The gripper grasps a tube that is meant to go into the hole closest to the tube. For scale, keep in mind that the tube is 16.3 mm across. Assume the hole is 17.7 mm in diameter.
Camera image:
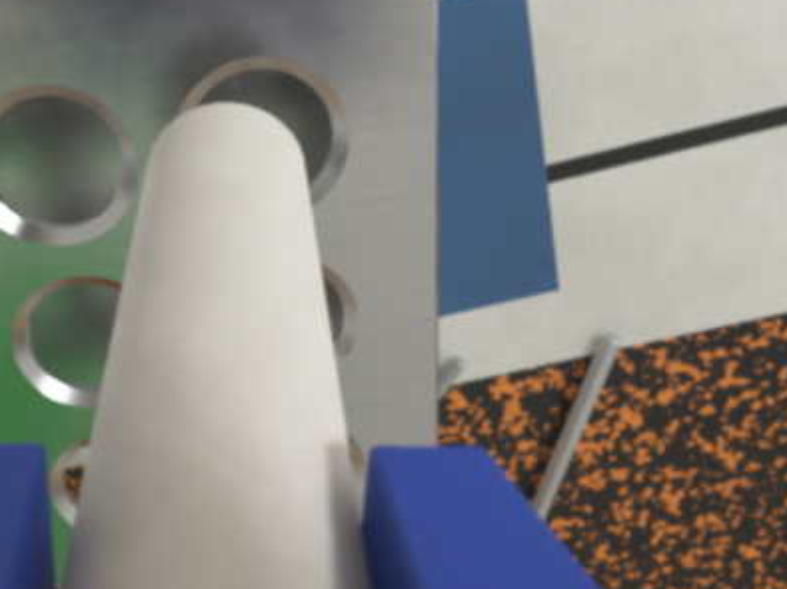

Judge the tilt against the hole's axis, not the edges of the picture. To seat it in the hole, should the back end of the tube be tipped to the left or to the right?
right
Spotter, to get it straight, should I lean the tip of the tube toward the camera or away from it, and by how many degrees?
Away from the camera, 6°
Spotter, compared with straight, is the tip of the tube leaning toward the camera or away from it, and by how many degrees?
Toward the camera, 6°
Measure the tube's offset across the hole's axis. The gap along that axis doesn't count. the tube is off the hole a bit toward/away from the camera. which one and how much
toward, 2.4 mm
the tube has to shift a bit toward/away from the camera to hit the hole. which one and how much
away, 2.4 mm
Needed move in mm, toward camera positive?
-2.4 mm
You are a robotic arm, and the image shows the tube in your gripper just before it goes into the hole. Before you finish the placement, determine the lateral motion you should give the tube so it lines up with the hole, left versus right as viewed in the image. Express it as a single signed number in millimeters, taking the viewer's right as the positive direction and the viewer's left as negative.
+4.3 mm
